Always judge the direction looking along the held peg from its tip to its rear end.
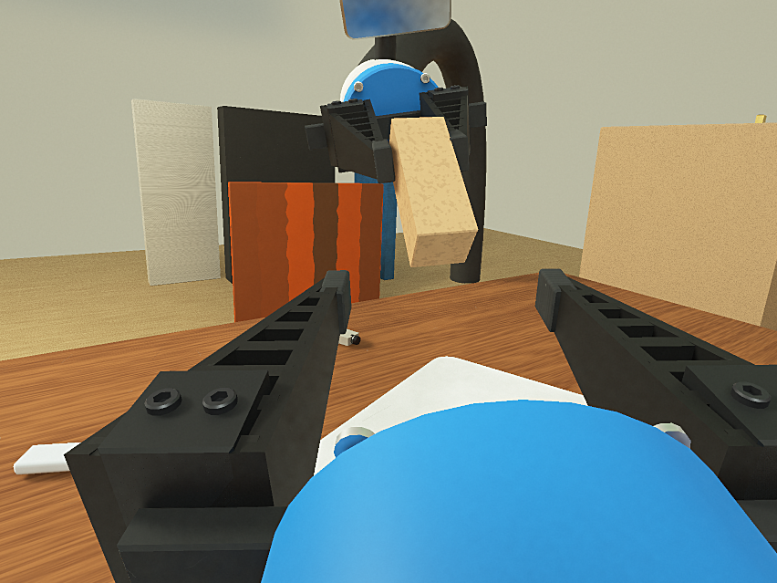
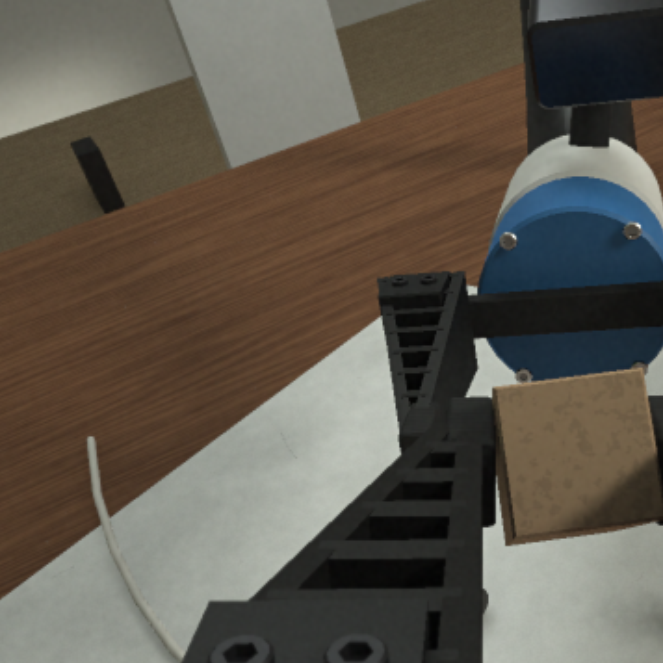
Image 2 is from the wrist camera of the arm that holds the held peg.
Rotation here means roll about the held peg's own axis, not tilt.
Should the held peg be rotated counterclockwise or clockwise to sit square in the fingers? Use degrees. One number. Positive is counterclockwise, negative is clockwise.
7
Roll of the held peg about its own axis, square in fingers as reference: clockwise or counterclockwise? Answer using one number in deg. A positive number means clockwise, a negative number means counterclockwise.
7
